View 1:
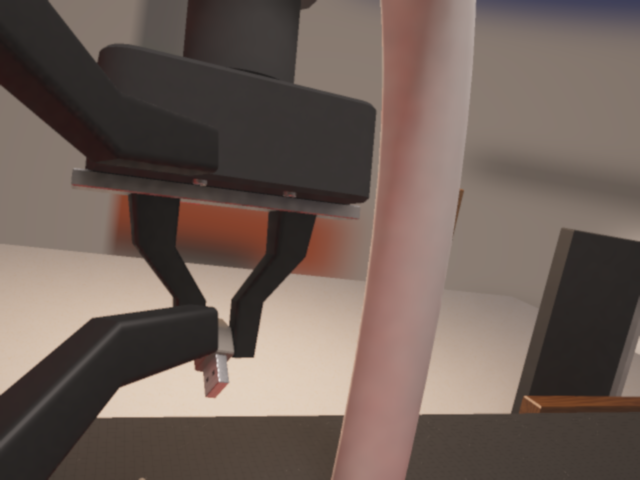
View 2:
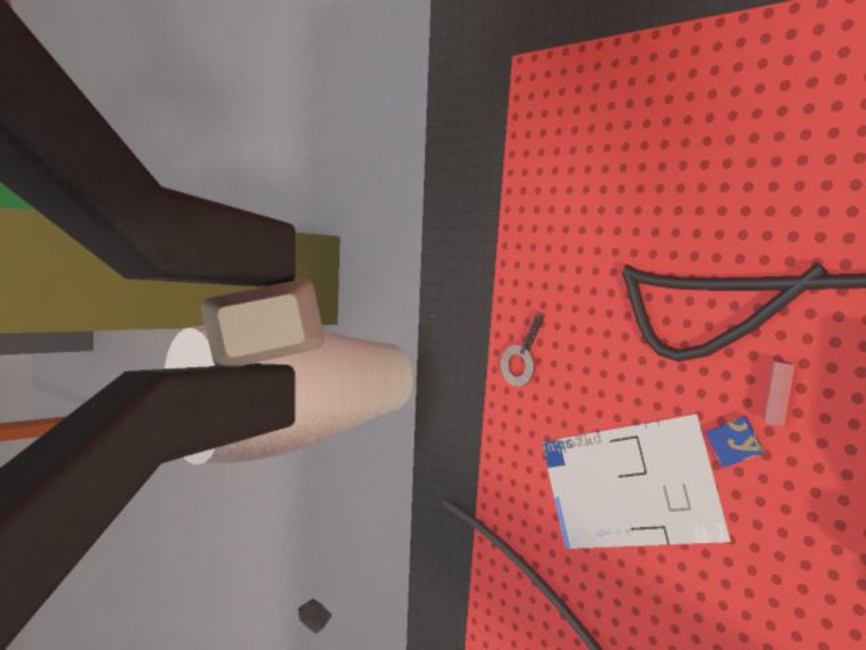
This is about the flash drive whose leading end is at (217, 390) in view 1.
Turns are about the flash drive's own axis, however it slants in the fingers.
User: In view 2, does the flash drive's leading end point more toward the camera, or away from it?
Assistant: away

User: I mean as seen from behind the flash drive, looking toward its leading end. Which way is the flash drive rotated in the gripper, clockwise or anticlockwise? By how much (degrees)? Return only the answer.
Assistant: anticlockwise, 12°

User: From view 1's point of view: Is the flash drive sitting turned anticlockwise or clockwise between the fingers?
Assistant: clockwise

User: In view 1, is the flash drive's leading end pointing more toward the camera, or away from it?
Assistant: toward
